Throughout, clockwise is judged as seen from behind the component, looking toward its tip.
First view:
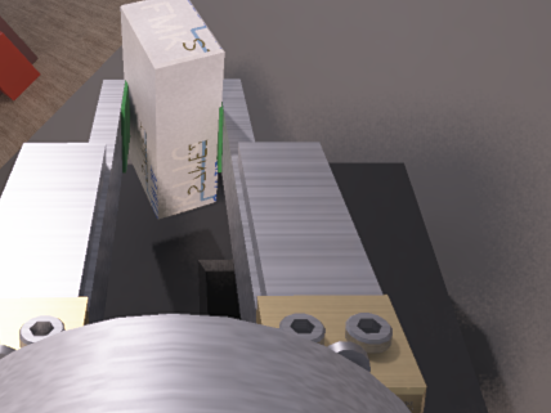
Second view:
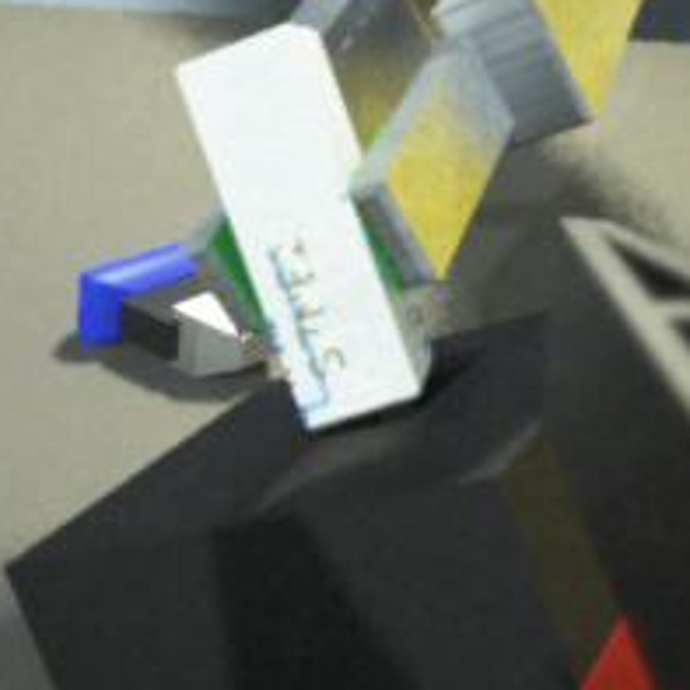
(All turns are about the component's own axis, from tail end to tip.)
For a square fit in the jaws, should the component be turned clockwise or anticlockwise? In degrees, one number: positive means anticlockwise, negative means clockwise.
-21
